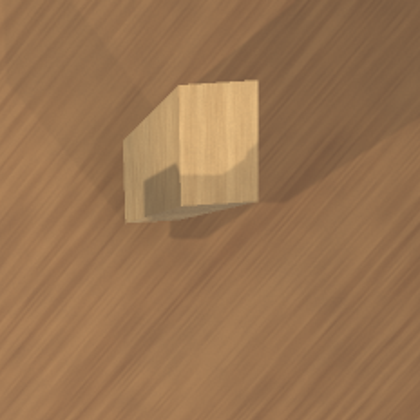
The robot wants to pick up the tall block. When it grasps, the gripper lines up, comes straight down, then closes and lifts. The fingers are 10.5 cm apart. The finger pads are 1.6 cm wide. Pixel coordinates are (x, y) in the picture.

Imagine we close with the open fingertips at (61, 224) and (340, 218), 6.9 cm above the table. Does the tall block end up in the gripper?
Yes
